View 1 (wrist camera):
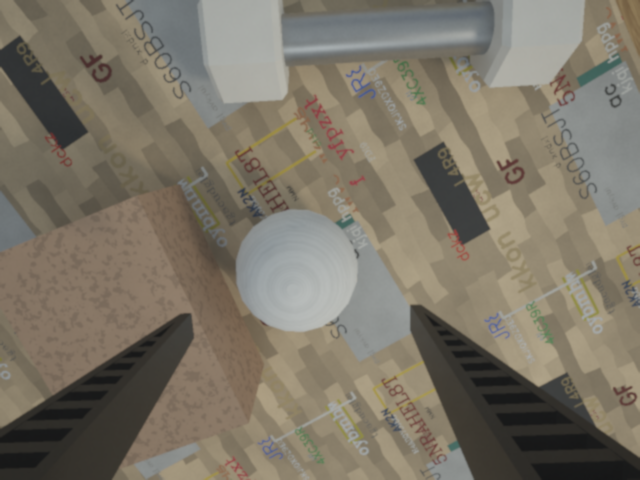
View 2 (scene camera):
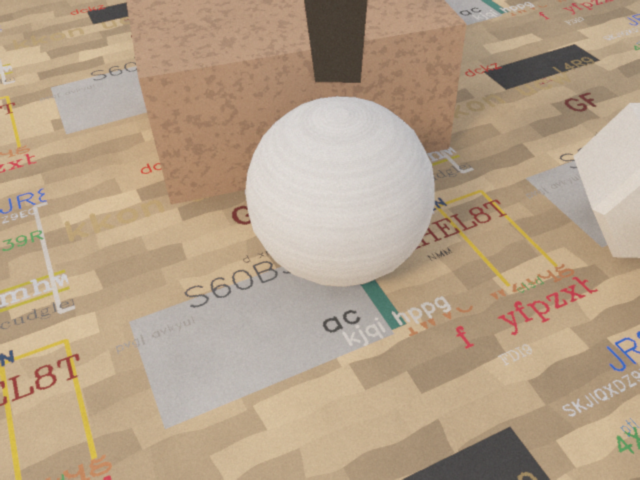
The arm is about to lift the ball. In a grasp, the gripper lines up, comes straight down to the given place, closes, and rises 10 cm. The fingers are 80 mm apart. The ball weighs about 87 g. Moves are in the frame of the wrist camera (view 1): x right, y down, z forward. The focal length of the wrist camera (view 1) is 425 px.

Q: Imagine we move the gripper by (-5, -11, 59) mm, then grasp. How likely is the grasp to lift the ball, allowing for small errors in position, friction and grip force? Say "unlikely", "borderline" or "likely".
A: borderline
